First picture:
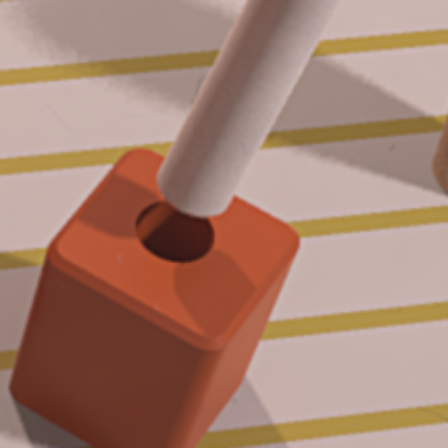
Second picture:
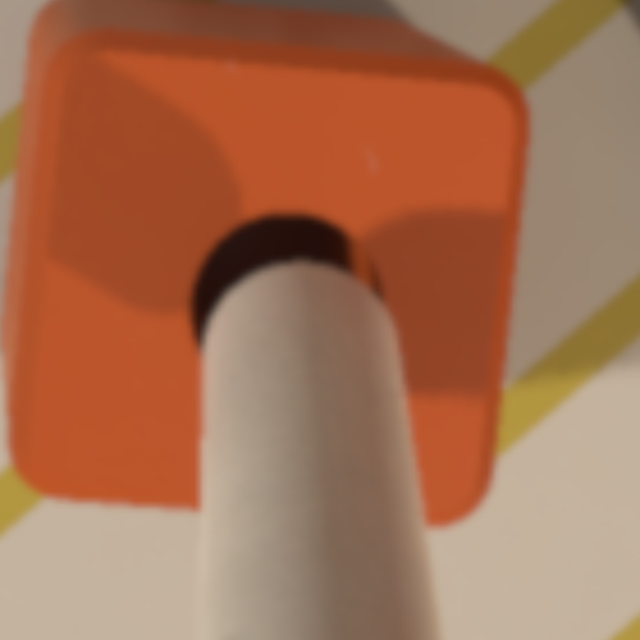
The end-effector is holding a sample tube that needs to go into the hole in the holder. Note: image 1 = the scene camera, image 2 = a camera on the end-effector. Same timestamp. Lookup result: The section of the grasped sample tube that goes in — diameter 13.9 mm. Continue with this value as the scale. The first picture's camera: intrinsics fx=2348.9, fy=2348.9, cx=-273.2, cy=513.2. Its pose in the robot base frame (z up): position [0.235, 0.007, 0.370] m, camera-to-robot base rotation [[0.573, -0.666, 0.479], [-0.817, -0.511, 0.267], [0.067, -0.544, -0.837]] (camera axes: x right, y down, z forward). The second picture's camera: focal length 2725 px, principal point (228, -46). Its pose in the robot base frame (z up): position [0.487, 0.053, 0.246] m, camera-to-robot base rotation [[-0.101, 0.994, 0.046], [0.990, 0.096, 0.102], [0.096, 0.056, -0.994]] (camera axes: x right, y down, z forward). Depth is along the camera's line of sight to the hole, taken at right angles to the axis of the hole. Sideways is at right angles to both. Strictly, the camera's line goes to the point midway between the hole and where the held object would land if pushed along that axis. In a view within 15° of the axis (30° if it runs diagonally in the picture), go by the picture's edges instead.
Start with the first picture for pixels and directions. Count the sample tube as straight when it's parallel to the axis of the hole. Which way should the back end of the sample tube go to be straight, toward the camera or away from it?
Toward the camera, by 10°.

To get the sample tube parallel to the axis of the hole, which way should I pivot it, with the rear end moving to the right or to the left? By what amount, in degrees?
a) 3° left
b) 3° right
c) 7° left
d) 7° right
c

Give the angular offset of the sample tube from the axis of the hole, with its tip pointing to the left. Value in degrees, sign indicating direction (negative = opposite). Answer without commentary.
7

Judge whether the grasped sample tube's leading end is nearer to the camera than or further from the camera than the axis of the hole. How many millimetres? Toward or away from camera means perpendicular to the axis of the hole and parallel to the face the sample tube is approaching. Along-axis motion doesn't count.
1.1 mm further

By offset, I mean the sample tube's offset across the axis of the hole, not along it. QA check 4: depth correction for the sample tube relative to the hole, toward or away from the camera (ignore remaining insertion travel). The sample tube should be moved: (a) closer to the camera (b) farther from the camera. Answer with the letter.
a

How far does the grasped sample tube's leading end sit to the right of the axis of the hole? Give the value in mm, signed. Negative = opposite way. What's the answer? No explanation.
0.4
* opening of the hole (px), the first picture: (175, 231)
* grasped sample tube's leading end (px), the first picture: (190, 192)
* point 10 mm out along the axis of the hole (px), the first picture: (187, 195)
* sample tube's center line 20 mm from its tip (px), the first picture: (235, 109)
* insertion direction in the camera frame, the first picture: [-0.07, 0.54, 0.84]
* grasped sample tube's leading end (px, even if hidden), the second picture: (300, 349)
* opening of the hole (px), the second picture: (287, 308)
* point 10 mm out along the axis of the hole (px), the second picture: (303, 334)
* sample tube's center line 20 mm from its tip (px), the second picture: (308, 468)
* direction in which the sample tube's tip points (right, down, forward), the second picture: [0.00, -0.24, 0.97]
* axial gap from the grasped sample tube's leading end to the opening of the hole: 9.8 mm
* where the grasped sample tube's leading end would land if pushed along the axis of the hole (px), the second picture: (284, 323)
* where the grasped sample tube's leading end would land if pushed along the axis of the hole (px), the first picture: (178, 228)

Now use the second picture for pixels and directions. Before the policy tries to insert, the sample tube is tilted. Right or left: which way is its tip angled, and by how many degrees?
Right, 5 degrees

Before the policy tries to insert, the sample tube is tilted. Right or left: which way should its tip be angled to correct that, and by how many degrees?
Left, 5 degrees
